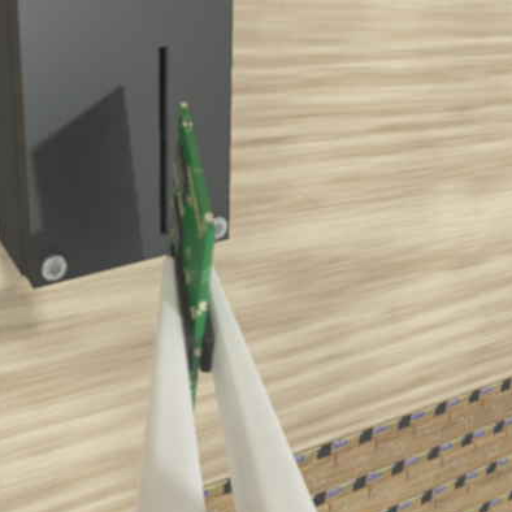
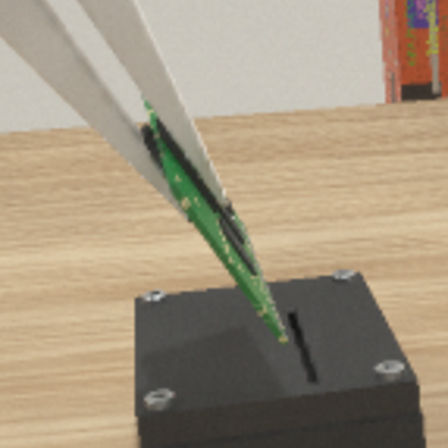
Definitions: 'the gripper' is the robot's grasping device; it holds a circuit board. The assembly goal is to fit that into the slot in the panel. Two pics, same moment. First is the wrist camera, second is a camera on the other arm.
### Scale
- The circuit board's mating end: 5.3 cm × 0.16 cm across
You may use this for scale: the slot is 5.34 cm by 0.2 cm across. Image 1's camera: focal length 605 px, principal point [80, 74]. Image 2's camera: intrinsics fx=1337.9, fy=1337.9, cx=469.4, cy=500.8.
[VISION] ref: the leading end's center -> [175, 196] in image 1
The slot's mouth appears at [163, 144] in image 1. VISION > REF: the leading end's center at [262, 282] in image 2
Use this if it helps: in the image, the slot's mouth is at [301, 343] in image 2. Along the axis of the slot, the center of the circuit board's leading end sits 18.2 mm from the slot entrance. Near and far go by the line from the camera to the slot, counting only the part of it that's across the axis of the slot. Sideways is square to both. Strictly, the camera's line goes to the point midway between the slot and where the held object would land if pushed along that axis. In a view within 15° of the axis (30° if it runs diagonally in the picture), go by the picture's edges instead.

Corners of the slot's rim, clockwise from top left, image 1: [159, 49], [166, 49], [167, 232], [161, 234]
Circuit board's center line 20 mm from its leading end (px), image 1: [183, 254]
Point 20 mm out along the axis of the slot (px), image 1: [206, 167]
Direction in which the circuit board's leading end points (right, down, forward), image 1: [0.04, -0.44, 0.89]
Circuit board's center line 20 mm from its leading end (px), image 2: [216, 216]
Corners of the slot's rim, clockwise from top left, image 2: [286, 310], [293, 309], [319, 381], [310, 382]
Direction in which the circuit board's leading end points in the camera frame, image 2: [0.40, 0.60, 0.69]
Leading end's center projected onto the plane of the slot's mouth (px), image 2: [271, 356]
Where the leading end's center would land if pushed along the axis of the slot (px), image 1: [139, 172]
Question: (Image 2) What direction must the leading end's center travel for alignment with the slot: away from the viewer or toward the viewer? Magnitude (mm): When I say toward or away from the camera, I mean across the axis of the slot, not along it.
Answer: 7.2 mm away
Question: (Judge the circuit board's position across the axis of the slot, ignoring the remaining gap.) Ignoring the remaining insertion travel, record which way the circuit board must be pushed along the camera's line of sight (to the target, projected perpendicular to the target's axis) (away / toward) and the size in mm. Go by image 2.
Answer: Away, 7.2 mm
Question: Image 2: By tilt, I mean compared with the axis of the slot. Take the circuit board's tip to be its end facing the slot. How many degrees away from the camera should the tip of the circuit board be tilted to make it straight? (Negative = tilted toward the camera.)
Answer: -18°
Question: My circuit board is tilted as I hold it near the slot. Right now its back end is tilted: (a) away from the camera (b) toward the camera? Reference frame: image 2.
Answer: b
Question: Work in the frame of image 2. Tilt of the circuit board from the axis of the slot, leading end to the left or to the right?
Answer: Right
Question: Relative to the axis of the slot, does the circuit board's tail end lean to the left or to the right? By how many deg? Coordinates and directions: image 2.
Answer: 24° left
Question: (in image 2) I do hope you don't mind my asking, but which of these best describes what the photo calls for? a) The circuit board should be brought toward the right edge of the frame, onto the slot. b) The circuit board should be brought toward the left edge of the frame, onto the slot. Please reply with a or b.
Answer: a
